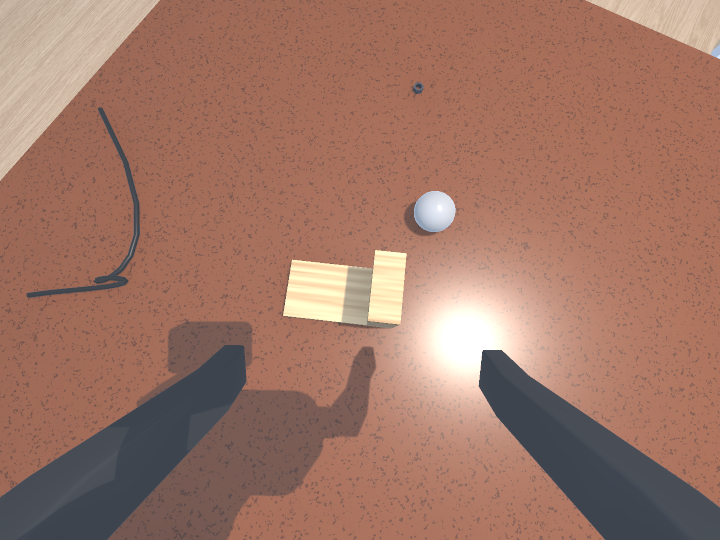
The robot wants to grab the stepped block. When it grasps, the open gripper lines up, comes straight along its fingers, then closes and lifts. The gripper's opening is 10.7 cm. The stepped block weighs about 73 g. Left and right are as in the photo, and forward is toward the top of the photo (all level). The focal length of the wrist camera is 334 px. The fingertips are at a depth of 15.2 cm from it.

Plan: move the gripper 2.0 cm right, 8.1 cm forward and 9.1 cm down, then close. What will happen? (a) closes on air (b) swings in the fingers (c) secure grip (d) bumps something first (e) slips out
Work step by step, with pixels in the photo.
Open fingertips: (319, 248) and (457, 250)
Their height above the table: 5.9 cm
Way in: clear.
The fingers overlap it by 1.9 cm from their tips.
Width at the pads: 2.3 cm
Once gripped, the pads press on it head-on.
Weight: about 73 g
Center of mass: (366, 293)
The pads can hold that.
Answer: c
